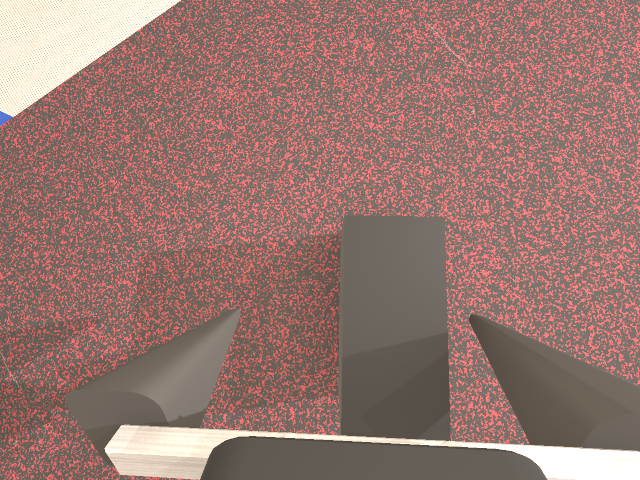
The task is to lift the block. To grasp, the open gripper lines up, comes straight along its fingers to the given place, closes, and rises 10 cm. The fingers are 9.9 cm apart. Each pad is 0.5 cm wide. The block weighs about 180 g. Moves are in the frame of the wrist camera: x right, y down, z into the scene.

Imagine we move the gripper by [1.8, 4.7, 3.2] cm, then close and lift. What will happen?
It's held firmly, and lifts cleanly.

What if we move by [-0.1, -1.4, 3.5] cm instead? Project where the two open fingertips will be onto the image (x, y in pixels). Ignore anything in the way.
[256, 271] and [429, 274]

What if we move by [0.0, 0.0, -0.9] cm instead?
[232, 319] and [483, 325]

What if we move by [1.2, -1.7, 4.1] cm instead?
[281, 265] and [448, 267]

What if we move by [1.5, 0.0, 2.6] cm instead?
[281, 298] and [467, 302]

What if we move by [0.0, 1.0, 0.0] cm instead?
[240, 334] and [469, 341]
